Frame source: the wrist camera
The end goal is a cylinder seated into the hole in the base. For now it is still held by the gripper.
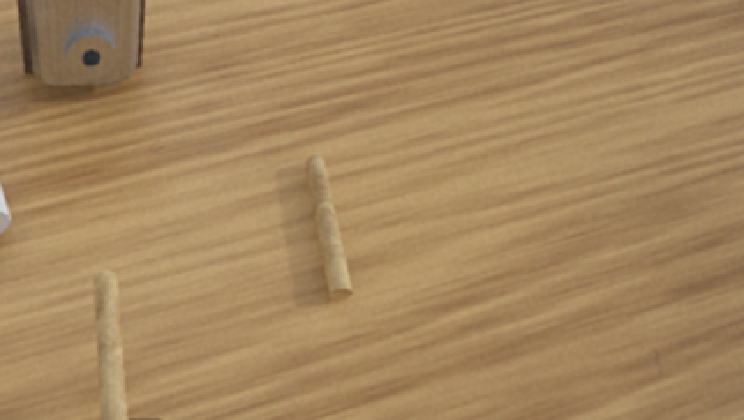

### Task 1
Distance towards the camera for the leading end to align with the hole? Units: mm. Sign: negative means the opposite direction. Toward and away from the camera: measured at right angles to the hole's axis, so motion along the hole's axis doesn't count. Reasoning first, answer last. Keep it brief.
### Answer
Leading end at [104, 272], hole at [91, 58]
Gap along the axis ≈ 66.8 mm
Pushed straight in, it lands at [80, 46]
Its miss has a component of 13.2 px towards the camera
Scale that way ≈ 3.64 px/mm
Offset = 13.2 / 3.64 = 3.6 mm
=> -3.6
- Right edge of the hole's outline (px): [100, 56]
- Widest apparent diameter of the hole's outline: 20 px
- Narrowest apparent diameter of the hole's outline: 17 px
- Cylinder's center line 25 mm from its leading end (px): [112, 400]
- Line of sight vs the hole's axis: 36 degrees
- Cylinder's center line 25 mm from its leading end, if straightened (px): [118, 399]
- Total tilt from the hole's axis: 2 degrees
